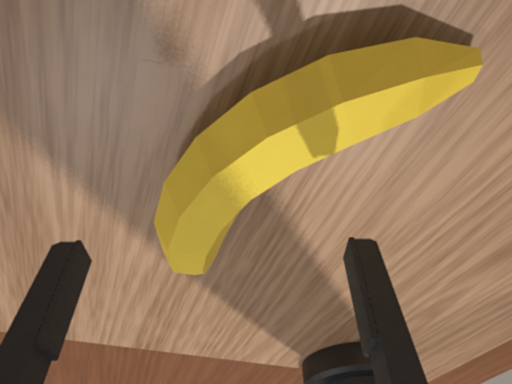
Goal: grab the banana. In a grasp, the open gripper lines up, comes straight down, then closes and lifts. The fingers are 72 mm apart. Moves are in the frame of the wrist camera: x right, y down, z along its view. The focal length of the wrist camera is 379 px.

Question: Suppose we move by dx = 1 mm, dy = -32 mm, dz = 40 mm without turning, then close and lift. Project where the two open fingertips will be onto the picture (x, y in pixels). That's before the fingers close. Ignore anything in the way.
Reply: (136, 151) and (322, 150)

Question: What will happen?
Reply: It's held firmly, and lifts cleanly.
